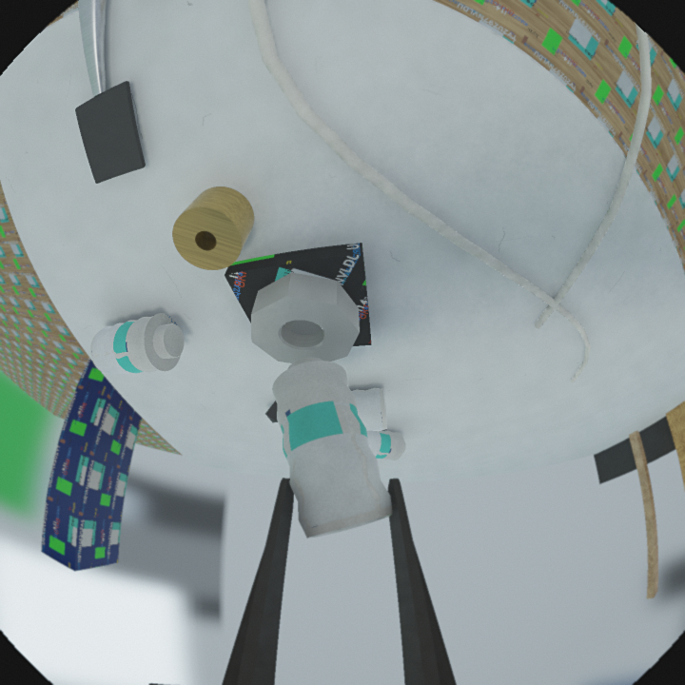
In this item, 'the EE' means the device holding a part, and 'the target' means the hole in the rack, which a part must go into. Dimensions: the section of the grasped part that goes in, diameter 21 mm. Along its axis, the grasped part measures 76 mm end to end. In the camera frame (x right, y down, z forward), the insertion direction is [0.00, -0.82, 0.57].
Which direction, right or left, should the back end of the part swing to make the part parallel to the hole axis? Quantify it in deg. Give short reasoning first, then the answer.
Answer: Tip at (306, 370)
50 mm back along its center line: (332, 466)
If it were straight, that would be at (299, 472)
The difference has a component of 31.3 px right
At about 2.43 px/mm, that's 31.3 / 2.43 = 12.9 mm
Its back end leans asin(12.9 / 50) = 15° that way, so its tip points left
Answer: Left, 15°
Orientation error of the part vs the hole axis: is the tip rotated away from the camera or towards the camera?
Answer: Away
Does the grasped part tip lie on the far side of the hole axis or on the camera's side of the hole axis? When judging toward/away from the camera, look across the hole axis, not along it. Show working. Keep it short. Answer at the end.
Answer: Tip at (306, 370), hole at (302, 336)
Gap along the axis ≈ 11.5 mm
Pushed straight in, it lands at (308, 351)
Its miss has a component of 14.4 px away from the camera
Scale that way ≈ 1.18 px/mm
Offset = 14.4 / 1.18 = 12.2 mm
Answer: Far side
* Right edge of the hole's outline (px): (324, 338)
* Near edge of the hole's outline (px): (303, 321)
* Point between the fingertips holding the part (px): (340, 484)
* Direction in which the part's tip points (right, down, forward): [-0.27, -0.75, 0.61]
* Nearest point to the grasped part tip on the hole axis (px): (299, 355)
